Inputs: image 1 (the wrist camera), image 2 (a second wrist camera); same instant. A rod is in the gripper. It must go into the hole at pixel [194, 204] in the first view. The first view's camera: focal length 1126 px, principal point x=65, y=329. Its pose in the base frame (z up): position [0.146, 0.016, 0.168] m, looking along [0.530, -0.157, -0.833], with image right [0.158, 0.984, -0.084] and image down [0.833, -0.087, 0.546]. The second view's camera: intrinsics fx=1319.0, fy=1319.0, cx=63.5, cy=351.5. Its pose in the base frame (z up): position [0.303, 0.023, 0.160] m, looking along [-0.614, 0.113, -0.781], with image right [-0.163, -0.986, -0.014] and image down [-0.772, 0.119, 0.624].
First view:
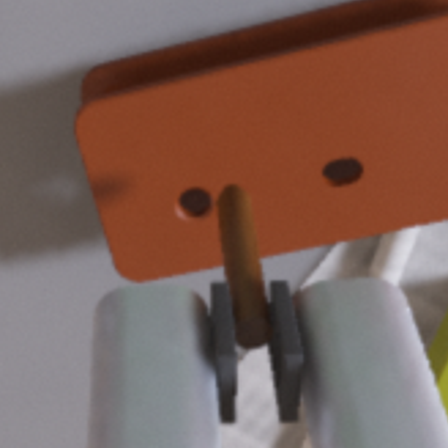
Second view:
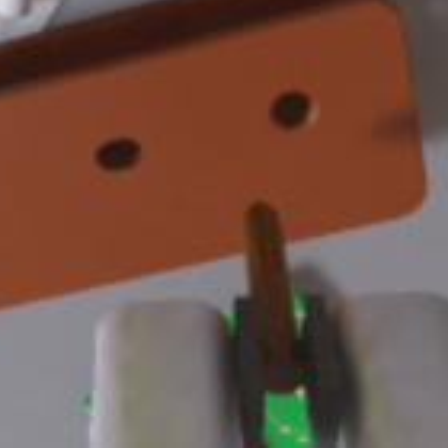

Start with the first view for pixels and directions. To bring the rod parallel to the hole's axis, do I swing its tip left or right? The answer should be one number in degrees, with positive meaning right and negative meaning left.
2
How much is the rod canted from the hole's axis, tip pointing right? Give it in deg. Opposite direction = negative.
-2
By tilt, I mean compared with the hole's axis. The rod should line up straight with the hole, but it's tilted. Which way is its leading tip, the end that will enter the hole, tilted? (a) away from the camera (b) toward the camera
b
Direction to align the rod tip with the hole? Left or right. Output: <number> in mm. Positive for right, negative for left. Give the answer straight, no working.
-5.5
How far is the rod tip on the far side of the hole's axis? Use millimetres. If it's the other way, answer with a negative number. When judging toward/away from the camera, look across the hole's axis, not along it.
-6.8
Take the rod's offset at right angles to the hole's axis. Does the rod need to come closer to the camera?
No.
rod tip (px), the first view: x=232, y=192
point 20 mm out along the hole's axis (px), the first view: x=195, y=272
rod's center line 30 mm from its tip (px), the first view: x=250, y=319
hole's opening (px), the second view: x=293, y=111
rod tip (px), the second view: x=258, y=211
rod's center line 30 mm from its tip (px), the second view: x=279, y=361
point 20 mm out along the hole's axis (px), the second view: x=315, y=199
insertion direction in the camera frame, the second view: [0.01, -0.62, 0.78]
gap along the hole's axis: 10.7 mm
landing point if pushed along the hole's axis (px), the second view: x=250, y=164
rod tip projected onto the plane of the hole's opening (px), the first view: x=229, y=159
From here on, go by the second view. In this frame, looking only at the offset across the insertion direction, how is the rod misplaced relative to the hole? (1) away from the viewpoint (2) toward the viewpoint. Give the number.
1
